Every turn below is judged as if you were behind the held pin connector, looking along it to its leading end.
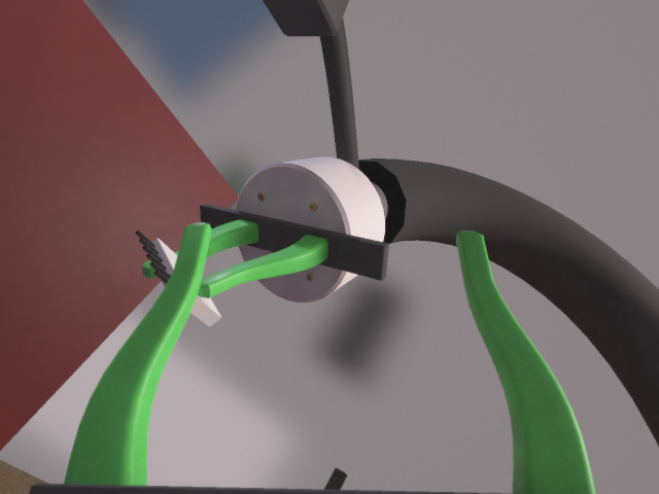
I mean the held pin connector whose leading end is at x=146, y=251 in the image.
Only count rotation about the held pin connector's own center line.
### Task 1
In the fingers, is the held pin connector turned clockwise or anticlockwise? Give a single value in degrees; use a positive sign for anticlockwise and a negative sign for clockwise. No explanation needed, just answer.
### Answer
29
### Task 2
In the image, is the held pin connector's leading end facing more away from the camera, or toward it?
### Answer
toward
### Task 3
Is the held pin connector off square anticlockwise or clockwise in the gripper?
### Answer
anticlockwise
